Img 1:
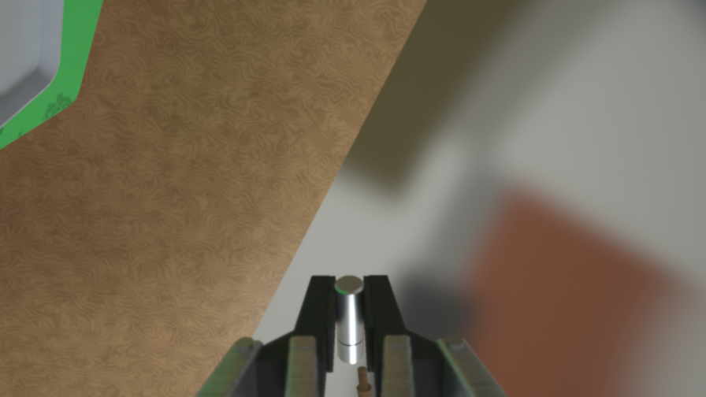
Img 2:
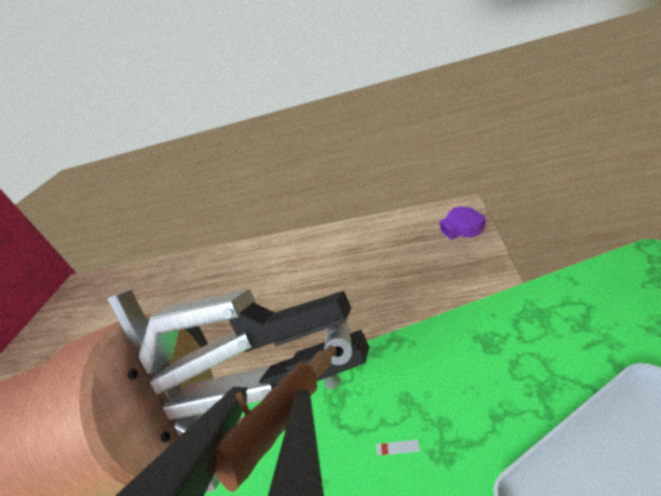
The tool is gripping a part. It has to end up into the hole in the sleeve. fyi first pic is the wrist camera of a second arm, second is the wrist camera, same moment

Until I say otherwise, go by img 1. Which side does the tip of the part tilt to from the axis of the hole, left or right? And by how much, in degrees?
Left, 6 degrees
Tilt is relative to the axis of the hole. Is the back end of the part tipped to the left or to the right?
right
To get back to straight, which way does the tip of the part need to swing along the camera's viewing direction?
Toward the camera
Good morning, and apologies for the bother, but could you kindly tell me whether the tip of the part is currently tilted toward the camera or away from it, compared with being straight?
Away
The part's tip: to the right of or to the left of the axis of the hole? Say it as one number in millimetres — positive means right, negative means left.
4.3
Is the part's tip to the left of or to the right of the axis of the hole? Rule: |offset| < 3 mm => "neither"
Right
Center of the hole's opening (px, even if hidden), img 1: (350, 352)
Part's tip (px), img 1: (361, 368)
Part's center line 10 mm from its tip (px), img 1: (364, 391)
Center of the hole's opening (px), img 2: (338, 351)
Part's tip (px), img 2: (331, 350)
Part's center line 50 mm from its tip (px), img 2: (255, 434)
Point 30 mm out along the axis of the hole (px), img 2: (338, 389)
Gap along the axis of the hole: 8.3 mm
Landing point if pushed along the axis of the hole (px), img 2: (331, 341)
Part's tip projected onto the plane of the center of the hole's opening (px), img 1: (361, 353)
